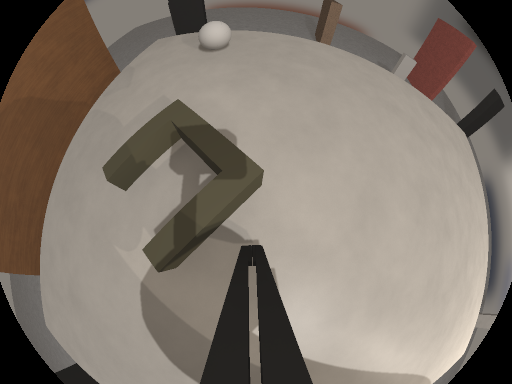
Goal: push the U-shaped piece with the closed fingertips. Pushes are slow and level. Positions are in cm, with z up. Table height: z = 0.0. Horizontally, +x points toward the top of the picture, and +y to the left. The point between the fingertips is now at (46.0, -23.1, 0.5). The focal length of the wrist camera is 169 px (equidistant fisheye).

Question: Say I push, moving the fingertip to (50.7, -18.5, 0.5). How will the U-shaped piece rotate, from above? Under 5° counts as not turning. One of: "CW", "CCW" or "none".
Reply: none
